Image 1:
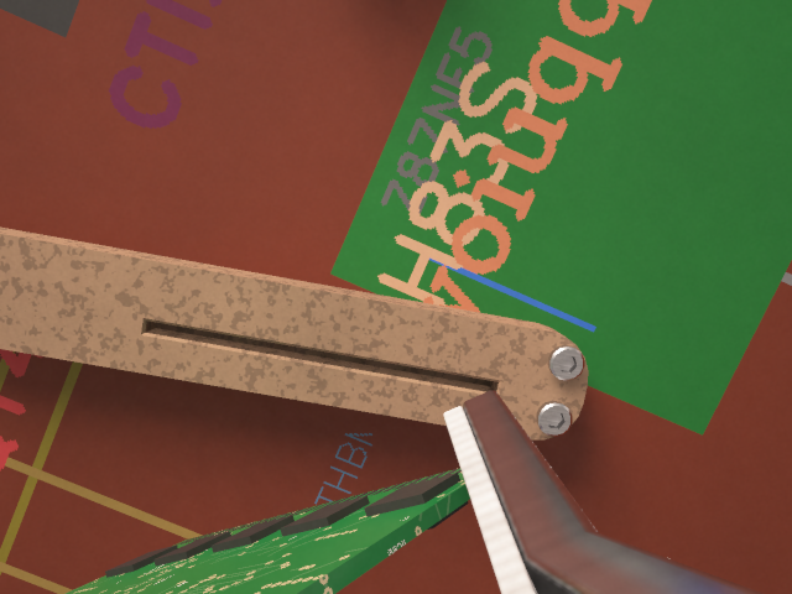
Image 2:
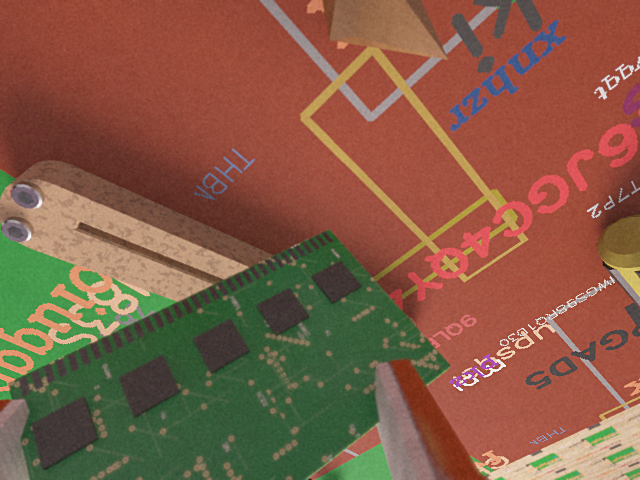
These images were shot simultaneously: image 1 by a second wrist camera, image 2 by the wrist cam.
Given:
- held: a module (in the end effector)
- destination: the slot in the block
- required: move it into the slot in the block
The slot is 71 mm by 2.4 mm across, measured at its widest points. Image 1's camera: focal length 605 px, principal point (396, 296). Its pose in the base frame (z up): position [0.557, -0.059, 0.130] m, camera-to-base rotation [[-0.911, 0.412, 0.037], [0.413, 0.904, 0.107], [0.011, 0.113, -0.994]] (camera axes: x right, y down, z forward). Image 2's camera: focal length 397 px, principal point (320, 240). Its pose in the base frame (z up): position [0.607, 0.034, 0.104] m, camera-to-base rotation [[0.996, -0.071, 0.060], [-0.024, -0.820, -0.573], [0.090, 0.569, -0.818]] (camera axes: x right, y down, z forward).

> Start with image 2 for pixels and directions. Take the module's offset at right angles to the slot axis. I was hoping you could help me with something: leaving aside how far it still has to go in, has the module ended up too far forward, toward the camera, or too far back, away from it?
forward
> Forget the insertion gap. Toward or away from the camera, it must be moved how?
Away from the camera
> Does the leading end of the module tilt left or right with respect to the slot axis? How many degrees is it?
Left, 34°
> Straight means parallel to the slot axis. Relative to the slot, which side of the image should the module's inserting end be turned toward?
Right
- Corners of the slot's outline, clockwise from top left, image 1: (149, 321), (495, 382), (493, 393), (147, 333)
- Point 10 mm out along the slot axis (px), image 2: (199, 299)
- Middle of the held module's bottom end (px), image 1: (319, 510)
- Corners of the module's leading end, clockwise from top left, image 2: (16, 378), (324, 230), (323, 234), (21, 381)
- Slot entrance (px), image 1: (323, 358)
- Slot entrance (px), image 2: (204, 276)
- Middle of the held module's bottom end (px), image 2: (196, 294)
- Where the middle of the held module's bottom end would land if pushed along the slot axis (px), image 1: (334, 446)
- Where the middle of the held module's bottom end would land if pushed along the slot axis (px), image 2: (213, 225)
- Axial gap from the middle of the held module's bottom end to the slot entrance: 27.6 mm
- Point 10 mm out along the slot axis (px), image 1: (317, 369)
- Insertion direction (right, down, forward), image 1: [-0.01, -0.11, 0.99]
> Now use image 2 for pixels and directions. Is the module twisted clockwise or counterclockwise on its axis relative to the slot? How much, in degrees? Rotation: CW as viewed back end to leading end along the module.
Counterclockwise, 34°
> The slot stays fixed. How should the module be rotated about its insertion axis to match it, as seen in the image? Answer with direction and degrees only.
clockwise 34 degrees
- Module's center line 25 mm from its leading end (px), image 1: (184, 578)
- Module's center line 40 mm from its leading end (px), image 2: (297, 470)
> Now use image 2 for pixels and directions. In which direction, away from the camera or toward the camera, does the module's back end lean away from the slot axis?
Away
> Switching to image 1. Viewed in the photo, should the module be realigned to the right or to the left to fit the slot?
Left
